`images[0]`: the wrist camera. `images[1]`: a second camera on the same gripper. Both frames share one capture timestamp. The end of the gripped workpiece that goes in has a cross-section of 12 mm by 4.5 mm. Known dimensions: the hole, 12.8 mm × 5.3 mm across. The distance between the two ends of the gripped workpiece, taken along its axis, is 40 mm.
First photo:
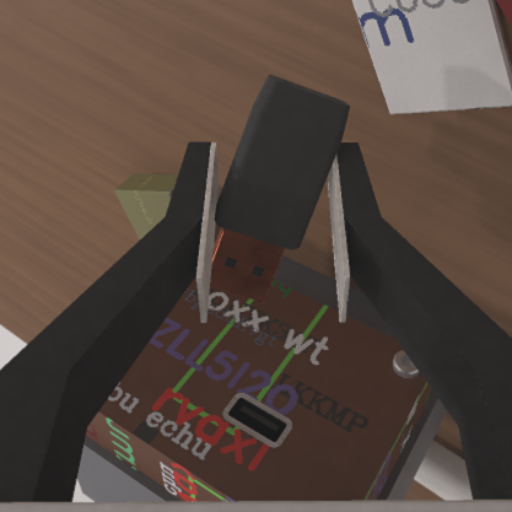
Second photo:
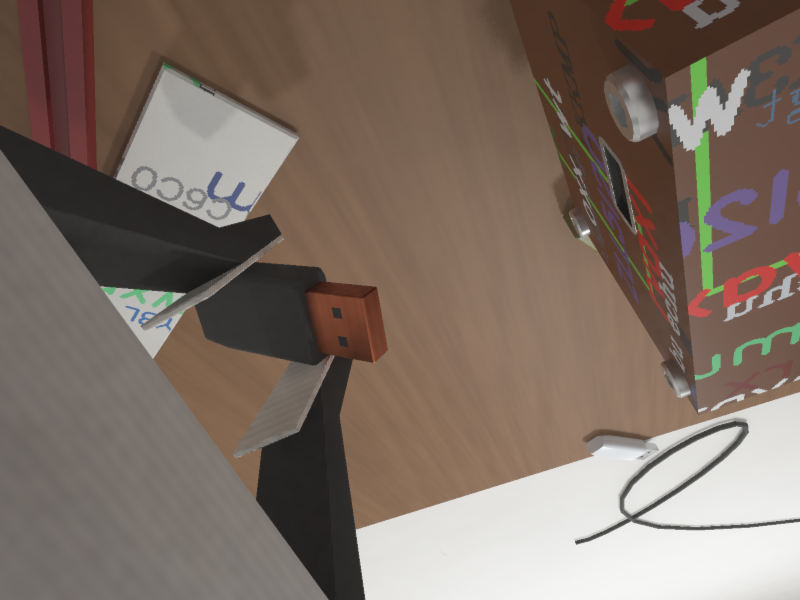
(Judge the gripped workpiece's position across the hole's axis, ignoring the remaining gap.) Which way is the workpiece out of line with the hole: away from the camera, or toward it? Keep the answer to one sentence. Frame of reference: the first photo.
It is out of line away from the camera.
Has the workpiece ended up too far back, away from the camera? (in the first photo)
Yes
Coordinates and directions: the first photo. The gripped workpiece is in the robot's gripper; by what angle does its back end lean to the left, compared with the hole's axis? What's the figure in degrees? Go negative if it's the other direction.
-22
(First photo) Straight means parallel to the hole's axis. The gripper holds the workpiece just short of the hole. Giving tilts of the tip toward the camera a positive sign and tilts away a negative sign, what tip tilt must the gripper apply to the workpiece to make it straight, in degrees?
-26°
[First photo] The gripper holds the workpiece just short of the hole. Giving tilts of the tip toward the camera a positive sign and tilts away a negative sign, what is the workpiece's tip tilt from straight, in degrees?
+26°
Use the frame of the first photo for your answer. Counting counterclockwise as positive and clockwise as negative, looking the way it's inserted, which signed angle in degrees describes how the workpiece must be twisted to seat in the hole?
-33°
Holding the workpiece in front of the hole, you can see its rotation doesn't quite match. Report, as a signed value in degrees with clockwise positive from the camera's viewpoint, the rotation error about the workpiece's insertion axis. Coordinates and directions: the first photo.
-33 degrees
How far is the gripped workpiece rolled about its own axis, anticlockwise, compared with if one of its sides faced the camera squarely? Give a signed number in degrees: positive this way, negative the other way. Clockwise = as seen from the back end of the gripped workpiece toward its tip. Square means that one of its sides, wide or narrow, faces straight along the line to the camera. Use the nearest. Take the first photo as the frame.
10
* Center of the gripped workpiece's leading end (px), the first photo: (233,289)
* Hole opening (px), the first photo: (257,419)
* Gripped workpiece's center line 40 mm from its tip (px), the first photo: (309,90)
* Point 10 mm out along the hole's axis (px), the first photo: (256,393)
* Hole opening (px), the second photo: (618,187)
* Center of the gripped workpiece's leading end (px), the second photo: (376,325)
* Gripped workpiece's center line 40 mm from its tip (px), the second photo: (211,301)
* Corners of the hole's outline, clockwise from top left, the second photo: (602,142), (620,165), (633,229), (616,205)
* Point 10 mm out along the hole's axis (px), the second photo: (549,220)
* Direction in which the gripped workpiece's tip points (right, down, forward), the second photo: [0.85, 0.09, -0.52]
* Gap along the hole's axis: 40.9 mm
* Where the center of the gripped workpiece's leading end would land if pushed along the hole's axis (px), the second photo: (623,209)
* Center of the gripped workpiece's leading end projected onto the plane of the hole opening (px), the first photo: (239,409)
